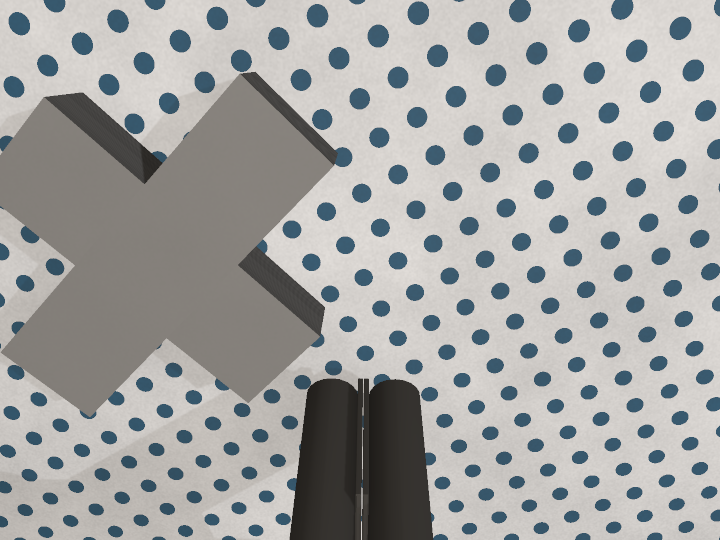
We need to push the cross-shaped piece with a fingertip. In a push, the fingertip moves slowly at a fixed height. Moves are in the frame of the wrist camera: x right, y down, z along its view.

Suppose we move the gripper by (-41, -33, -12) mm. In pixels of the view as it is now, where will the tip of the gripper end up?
(185, 276)

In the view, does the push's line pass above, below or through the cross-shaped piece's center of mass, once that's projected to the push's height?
Through it

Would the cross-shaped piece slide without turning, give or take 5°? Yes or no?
Yes
